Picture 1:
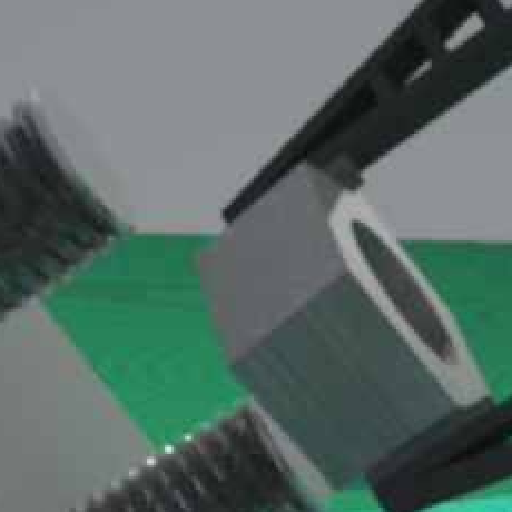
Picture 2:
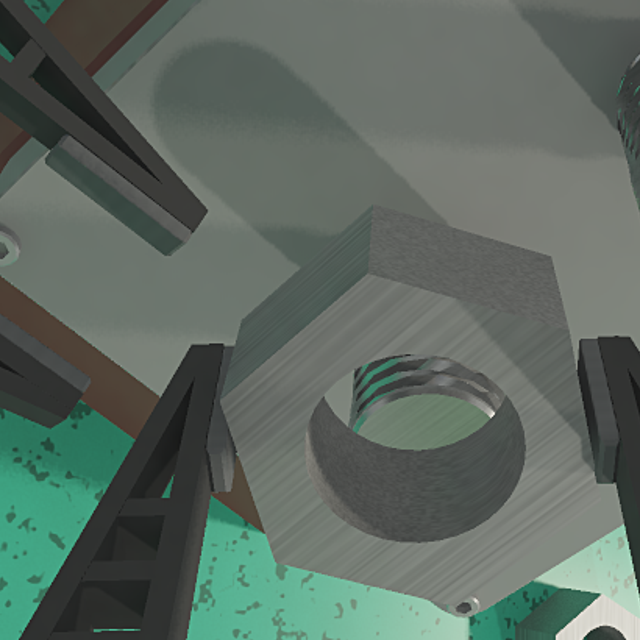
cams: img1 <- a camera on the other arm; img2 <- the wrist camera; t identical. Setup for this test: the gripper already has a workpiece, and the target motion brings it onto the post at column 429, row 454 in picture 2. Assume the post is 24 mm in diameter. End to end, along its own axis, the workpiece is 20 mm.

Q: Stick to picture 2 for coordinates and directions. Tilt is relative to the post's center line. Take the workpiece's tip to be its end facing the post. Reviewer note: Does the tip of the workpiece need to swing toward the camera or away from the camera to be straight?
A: The tip needs to swing 8.6° toward the camera.
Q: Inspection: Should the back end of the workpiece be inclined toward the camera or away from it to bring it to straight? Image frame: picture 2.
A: The back end should be inclined 8.6° away from the camera.
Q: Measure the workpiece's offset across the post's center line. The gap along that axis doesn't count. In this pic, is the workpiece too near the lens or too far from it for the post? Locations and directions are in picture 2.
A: Too near
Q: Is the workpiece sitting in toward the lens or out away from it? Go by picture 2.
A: in
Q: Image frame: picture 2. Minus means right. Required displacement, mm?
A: -2.0 mm
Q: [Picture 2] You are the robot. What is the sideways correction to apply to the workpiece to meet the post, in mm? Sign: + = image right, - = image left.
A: +2.0 mm
